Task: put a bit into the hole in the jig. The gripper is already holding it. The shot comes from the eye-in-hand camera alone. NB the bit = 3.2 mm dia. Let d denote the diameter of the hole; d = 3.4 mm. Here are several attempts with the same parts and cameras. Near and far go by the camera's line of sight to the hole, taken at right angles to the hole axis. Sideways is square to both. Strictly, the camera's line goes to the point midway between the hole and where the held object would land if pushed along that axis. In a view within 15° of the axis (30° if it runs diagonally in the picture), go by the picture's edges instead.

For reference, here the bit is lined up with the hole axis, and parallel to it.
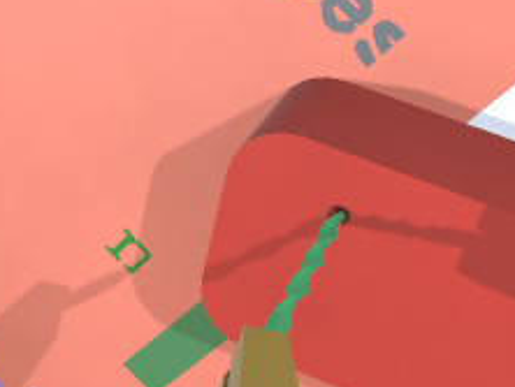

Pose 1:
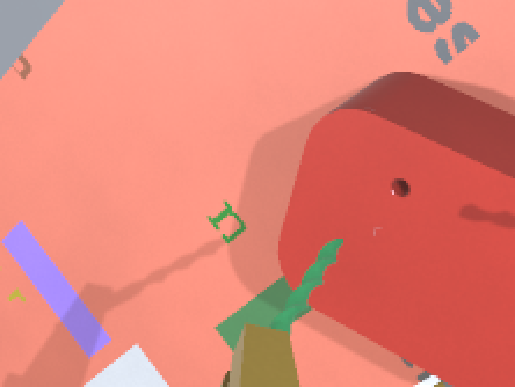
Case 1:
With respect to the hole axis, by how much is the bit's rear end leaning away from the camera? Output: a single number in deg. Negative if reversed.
-8.5

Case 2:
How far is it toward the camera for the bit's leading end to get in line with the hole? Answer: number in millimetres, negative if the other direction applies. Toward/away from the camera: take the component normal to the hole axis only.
1.6

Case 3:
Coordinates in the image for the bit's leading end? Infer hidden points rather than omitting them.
(336, 244)

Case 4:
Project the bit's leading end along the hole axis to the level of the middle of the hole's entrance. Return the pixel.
(392, 191)

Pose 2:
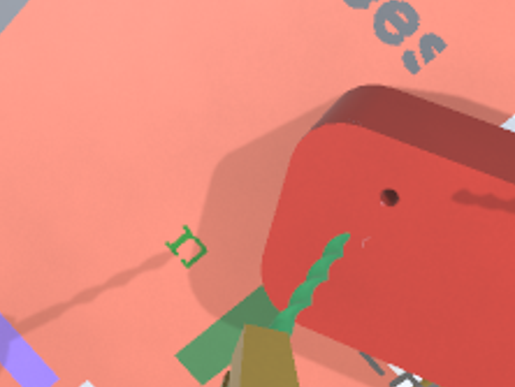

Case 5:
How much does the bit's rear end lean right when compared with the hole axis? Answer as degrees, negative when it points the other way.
-0.9

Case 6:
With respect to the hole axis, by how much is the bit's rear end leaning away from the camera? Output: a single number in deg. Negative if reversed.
0.6

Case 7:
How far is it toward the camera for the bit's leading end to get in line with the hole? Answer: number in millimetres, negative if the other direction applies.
-1.9

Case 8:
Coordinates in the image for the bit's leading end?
(343, 238)

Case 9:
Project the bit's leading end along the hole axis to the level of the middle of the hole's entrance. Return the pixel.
(379, 181)
